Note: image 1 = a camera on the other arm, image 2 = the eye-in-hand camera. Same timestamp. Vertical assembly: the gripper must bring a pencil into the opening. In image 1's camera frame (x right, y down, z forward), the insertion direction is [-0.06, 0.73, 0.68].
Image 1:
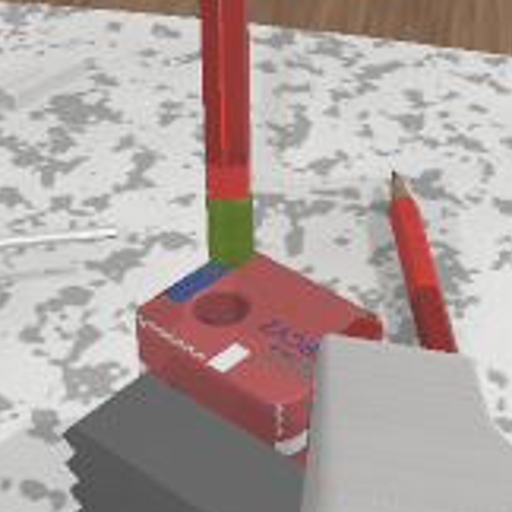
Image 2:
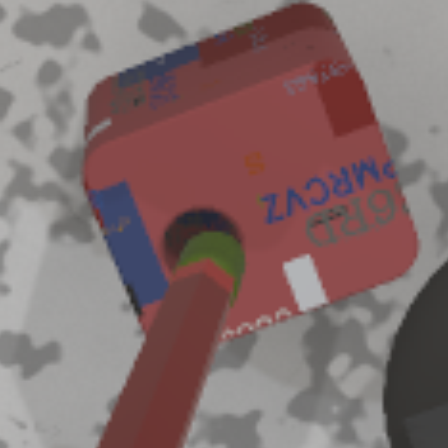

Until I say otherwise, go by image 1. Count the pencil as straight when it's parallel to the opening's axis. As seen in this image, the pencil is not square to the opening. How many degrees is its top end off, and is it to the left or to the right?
2 degrees, to the left

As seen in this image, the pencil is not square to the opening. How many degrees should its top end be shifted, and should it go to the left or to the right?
2 degrees, to the right

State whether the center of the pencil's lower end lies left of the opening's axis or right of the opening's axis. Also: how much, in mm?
Right, 2 mm

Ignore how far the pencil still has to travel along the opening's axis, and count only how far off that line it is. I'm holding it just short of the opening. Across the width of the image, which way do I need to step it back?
To the left.

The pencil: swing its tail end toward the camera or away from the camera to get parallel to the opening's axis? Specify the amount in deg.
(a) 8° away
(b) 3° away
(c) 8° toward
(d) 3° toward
c
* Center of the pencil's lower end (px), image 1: (231, 259)
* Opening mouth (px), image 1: (220, 306)
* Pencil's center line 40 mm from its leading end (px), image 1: (225, 49)
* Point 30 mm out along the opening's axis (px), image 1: (219, 170)
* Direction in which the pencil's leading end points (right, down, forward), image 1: [-0.02, 0.82, 0.57]
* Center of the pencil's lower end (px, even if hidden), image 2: (214, 260)
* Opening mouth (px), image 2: (201, 248)
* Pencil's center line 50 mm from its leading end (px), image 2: (166, 383)
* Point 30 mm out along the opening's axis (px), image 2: (210, 321)
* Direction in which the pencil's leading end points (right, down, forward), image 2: [0.18, -0.36, 0.92]
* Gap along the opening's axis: 11 mm
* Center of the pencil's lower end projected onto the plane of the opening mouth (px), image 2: (210, 236)
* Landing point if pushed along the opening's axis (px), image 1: (231, 306)
